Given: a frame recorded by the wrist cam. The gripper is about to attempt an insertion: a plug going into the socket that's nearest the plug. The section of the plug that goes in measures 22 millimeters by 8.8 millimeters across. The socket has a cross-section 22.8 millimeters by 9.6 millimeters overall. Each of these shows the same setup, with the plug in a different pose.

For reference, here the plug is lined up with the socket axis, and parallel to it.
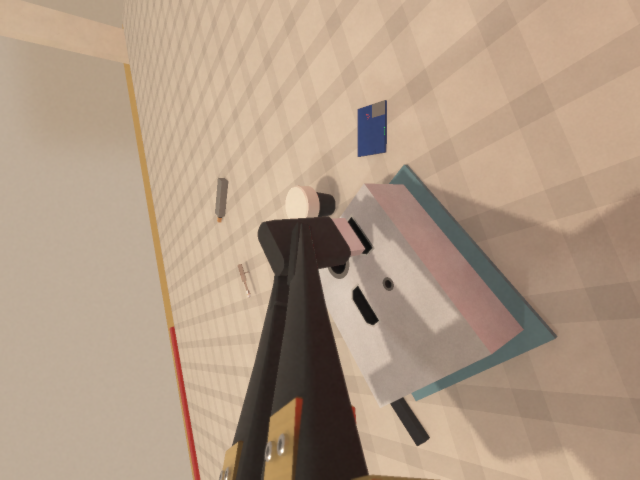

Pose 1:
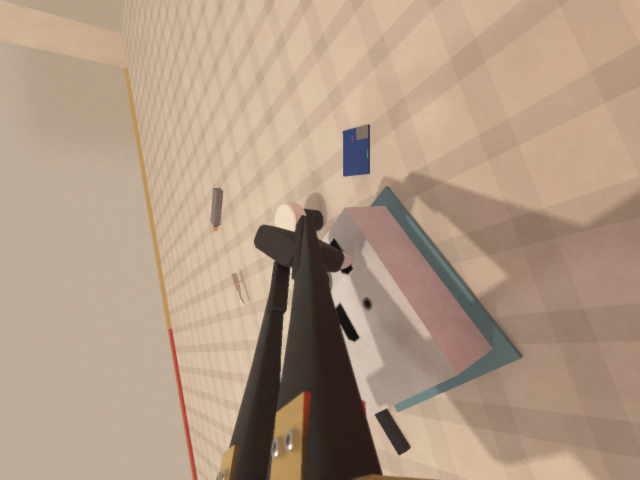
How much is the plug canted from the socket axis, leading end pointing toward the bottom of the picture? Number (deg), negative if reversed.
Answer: 12
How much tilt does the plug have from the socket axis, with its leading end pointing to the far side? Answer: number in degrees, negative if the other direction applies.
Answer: 17
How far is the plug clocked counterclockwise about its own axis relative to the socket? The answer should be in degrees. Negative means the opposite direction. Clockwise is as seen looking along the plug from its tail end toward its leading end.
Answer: 29
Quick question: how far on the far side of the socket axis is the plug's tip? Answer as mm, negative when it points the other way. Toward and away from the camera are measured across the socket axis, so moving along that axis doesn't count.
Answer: -1.6
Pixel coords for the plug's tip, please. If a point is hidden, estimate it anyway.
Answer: (335, 256)

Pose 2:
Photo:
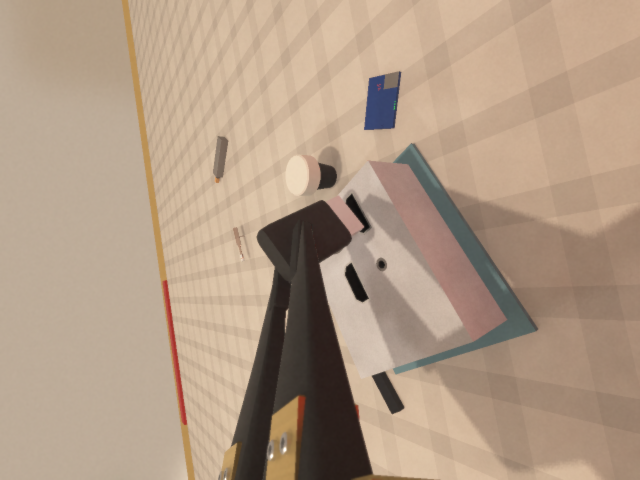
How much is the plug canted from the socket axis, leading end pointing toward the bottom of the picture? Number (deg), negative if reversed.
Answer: -18
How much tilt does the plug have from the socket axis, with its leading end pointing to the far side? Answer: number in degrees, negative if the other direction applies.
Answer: 1
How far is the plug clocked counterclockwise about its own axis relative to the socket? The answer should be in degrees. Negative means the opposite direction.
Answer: 0
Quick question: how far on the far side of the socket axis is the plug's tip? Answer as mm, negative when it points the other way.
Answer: 0.0
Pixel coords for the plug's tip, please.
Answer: (348, 215)
